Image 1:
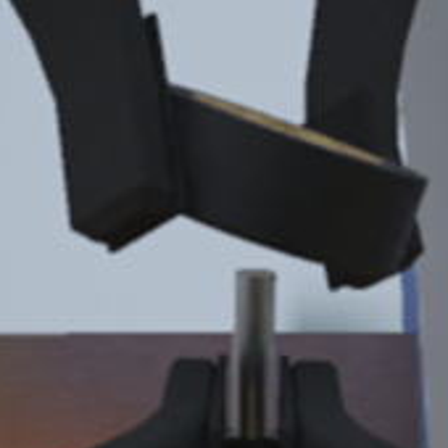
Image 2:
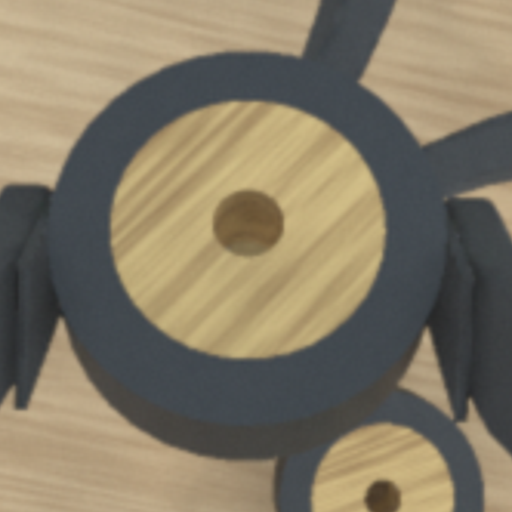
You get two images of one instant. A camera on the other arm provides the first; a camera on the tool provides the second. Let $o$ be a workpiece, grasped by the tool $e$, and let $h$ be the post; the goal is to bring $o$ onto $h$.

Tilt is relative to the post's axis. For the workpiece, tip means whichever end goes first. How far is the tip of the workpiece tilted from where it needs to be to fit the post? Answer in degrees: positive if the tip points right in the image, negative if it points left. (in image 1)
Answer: -18°

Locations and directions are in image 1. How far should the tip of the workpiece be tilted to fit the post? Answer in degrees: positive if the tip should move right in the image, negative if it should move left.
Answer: +18°

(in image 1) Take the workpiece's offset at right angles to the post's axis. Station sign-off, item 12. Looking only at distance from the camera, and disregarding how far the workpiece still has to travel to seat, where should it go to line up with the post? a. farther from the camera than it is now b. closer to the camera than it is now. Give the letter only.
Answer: b

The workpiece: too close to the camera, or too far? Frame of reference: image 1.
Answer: Too far

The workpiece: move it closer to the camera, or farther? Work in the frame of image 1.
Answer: Closer
